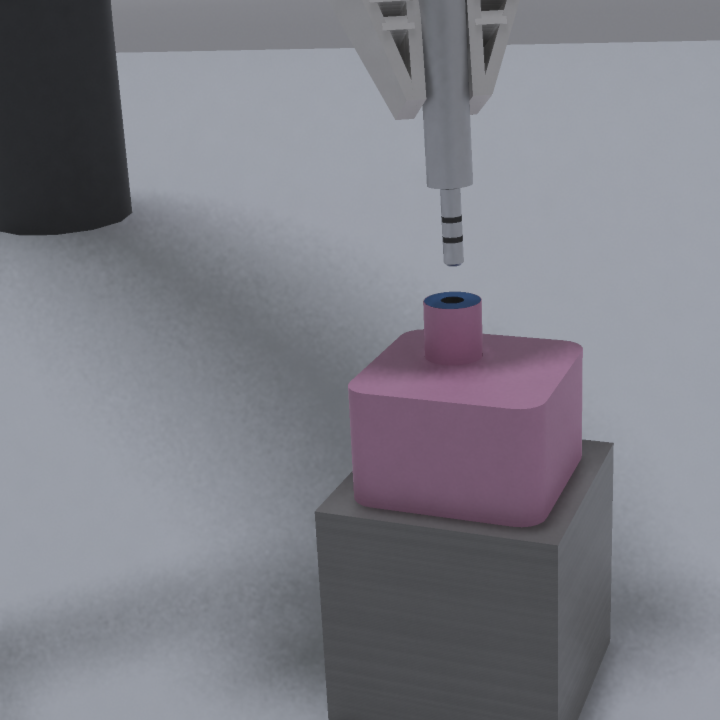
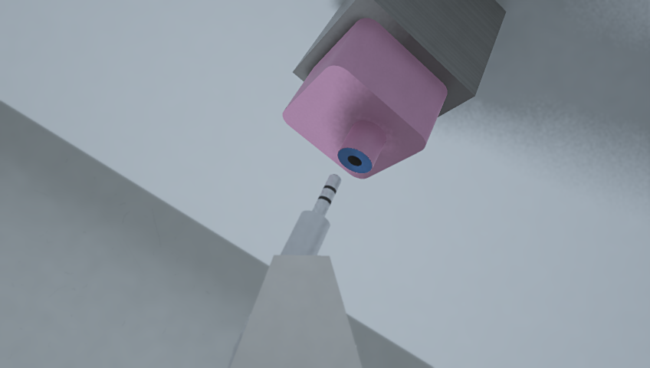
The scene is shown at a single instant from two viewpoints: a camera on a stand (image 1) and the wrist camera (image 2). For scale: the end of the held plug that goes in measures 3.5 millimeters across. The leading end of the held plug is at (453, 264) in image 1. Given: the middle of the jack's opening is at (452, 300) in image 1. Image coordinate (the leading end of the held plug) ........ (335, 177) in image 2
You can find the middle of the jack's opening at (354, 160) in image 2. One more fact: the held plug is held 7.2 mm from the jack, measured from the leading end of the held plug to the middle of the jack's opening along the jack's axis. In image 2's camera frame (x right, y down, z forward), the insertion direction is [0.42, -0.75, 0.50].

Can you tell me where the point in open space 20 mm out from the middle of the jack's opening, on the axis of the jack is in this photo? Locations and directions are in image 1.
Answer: (449, 188)

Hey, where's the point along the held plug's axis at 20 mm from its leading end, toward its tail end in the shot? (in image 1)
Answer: (448, 149)

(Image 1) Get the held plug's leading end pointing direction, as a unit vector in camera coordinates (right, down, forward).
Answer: [0.07, 0.95, 0.30]

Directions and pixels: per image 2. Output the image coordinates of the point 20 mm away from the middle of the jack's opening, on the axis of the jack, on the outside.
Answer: (323, 219)

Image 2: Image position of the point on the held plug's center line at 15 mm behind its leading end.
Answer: (313, 223)

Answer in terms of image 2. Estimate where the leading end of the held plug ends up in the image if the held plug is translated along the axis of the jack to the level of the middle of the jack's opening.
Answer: (346, 157)

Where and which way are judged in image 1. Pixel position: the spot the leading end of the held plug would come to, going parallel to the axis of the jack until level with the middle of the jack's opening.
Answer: (454, 304)

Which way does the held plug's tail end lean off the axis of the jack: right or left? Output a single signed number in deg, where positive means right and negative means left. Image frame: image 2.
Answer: 2

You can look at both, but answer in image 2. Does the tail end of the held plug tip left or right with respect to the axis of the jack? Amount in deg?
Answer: right, 2°

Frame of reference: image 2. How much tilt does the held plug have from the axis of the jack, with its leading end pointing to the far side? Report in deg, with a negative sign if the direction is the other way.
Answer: 1

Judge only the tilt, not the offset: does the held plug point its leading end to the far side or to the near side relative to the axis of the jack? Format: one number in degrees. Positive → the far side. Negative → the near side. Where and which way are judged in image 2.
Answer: 1

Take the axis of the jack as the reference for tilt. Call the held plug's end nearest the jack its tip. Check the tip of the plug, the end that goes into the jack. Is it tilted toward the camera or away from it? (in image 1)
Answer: Toward the camera
